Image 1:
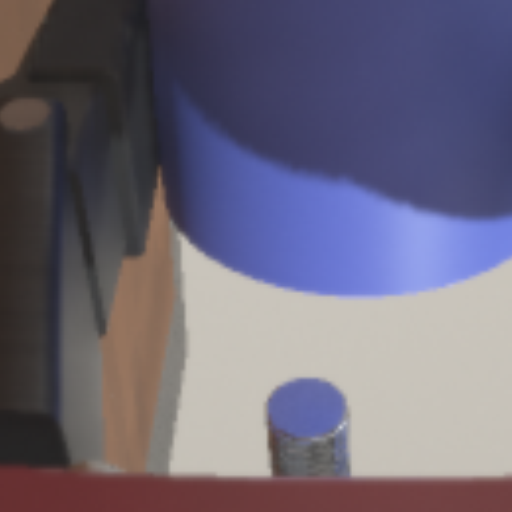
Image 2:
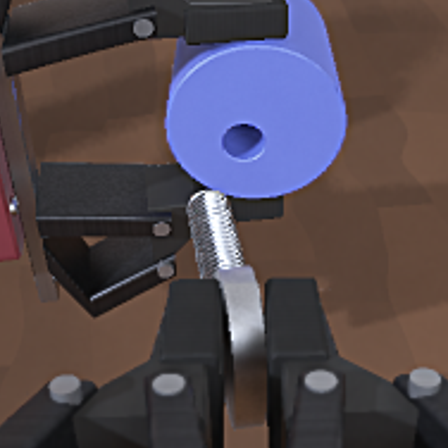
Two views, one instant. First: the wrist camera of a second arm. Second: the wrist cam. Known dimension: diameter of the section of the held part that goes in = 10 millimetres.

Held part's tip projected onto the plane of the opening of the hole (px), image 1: (301, 238)
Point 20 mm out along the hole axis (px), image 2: (245, 188)
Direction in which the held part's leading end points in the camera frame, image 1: [0.00, -0.83, -0.56]
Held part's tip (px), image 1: (306, 407)
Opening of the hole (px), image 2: (243, 143)
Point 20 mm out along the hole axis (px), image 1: (322, 335)
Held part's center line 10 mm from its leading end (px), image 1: (309, 457)
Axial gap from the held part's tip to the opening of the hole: 0.024 m
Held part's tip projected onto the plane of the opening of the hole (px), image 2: (210, 149)
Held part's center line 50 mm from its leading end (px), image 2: (245, 367)
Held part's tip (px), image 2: (208, 206)
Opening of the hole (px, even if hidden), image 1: (319, 195)
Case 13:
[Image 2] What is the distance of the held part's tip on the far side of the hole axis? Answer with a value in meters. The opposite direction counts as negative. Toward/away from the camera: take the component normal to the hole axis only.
0.002
